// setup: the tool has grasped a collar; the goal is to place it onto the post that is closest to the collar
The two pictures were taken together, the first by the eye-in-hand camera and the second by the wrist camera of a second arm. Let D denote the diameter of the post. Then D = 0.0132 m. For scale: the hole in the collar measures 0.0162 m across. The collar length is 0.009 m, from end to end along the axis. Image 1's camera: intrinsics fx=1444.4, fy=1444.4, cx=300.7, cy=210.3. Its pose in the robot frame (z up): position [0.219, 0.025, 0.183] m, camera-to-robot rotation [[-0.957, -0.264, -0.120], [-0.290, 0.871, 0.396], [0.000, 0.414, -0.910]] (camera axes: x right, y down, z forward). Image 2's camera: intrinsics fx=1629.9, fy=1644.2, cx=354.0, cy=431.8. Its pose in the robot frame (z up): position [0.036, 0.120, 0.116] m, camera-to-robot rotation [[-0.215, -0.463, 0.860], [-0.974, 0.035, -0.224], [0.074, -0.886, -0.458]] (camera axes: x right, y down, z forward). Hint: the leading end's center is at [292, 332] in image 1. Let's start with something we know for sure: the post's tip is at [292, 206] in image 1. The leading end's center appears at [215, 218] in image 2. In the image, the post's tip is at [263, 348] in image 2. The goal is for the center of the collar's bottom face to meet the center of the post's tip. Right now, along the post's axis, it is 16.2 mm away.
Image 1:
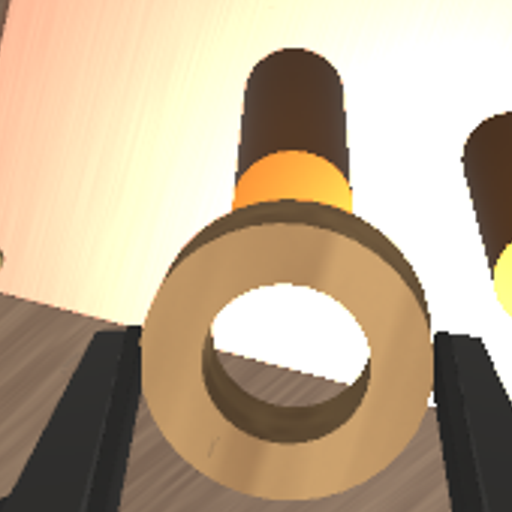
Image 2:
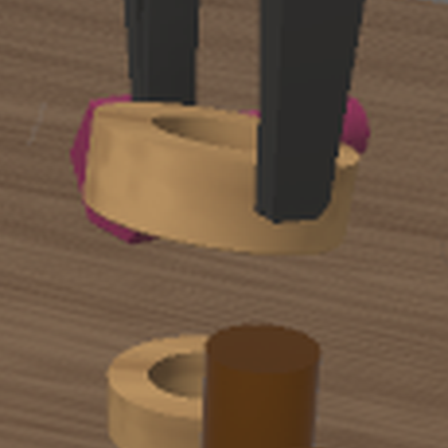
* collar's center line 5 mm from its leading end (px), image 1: [288, 350]
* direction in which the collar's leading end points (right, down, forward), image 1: [0.06, -0.27, 0.96]
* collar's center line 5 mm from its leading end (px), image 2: [222, 171]
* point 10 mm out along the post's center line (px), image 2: [267, 265]
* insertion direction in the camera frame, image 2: [-0.07, 0.89, 0.46]
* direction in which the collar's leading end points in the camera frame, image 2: [-0.18, 0.93, 0.33]
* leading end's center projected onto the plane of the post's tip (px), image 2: [210, 356]
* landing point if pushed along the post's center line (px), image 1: [293, 261]

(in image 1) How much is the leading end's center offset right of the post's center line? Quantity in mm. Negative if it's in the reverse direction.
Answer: 0.1

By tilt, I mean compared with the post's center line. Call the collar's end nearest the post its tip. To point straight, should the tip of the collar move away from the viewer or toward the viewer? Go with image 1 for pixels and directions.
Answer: toward

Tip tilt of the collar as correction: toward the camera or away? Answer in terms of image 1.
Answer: As correction, the tip should be tilted 9.0° toward the camera.

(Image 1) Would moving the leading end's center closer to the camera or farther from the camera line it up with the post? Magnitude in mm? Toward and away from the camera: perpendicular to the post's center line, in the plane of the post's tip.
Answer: 6.6 mm closer

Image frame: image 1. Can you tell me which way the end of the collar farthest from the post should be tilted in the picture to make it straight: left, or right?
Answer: Right

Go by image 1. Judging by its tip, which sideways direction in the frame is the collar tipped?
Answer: Right
